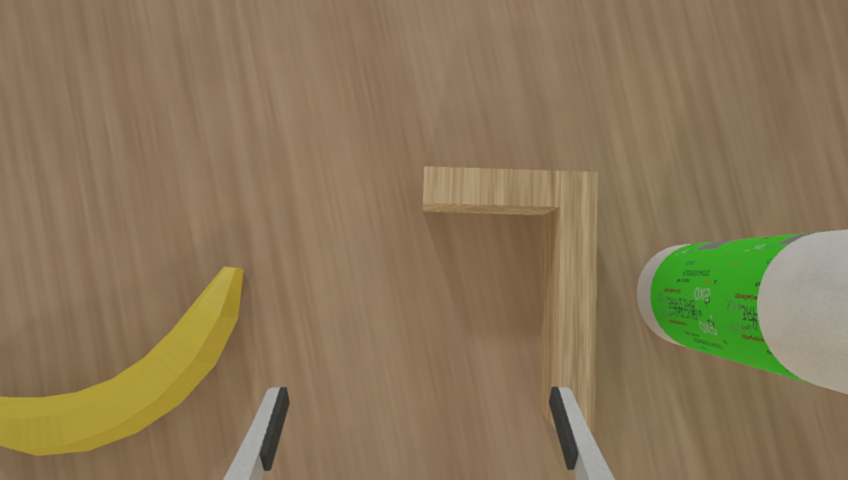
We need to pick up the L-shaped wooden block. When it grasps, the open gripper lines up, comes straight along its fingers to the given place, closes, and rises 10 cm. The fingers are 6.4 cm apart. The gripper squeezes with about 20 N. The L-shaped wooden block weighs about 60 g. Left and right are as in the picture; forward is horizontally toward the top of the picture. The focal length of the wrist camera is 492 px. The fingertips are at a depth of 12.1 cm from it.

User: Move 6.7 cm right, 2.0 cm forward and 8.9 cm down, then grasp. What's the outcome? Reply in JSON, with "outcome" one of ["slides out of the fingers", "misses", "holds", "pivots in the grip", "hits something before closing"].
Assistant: {"outcome": "misses"}

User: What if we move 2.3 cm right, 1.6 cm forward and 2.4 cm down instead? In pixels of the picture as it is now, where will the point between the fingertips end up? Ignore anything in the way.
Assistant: [498, 317]

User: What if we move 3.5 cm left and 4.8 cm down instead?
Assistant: [316, 358]
